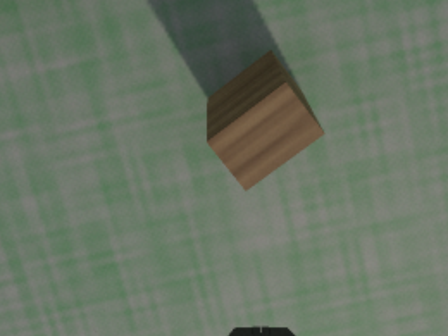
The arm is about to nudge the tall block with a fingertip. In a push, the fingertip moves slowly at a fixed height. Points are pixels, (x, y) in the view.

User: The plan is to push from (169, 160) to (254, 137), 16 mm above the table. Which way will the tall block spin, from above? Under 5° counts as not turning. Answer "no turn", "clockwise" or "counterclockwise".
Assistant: counterclockwise
